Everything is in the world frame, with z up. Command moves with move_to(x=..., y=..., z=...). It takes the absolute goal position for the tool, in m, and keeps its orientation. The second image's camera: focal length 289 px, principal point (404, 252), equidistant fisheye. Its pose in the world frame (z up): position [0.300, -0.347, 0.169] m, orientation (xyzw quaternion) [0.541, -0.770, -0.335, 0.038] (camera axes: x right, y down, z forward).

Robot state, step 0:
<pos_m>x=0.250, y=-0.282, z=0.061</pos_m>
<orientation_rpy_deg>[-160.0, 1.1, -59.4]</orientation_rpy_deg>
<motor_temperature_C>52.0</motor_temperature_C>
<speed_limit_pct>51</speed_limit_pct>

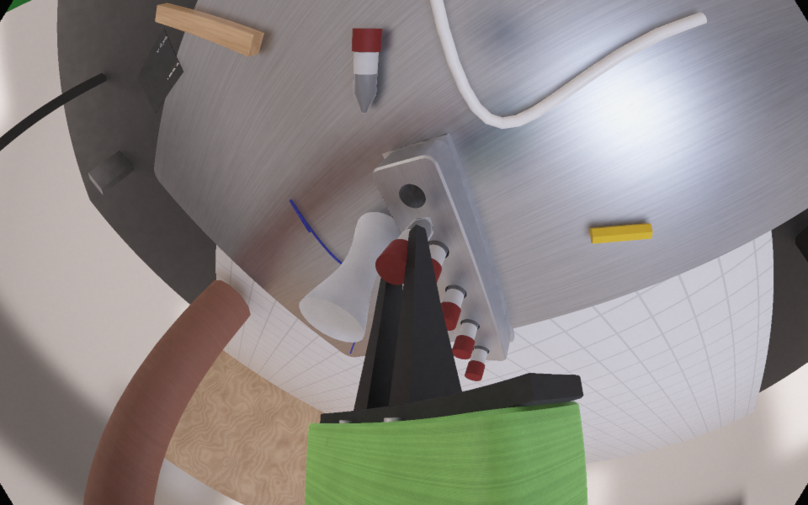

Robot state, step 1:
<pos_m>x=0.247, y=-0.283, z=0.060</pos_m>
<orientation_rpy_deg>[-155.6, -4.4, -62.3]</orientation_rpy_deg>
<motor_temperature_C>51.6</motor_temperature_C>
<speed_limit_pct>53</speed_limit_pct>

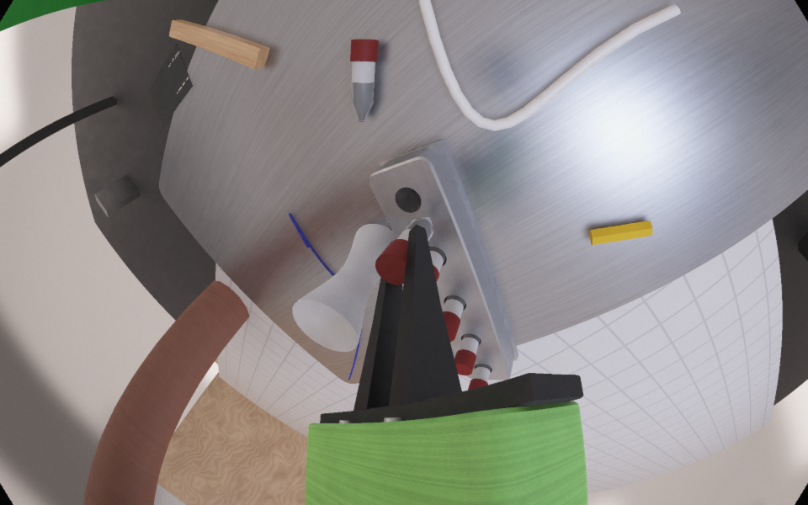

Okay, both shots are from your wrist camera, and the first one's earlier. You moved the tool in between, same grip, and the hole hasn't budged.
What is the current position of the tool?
x=0.247, y=-0.283, z=0.060
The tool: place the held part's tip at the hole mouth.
move_to(x=0.260, y=-0.274, z=0.055)
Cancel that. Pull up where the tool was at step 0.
x=0.250, y=-0.282, z=0.061
